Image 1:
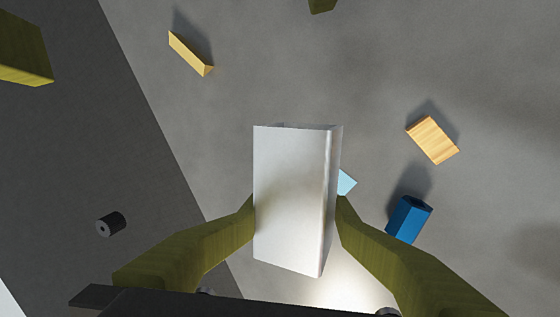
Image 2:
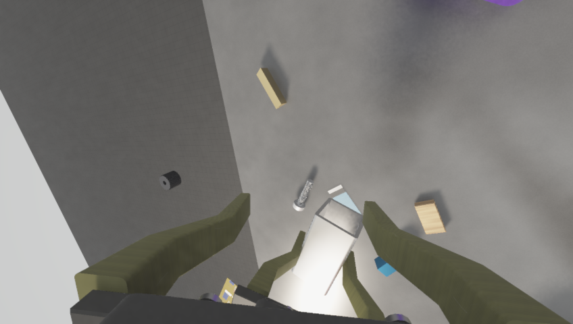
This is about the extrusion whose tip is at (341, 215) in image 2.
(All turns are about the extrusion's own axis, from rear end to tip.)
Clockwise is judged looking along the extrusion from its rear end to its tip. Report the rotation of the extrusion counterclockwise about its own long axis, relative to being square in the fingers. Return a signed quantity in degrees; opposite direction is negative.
+17
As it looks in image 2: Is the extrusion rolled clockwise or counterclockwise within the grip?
clockwise
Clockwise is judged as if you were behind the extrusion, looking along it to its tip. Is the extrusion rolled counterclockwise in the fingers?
yes
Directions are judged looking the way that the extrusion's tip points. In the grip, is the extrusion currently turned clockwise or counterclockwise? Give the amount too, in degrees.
17° counterclockwise
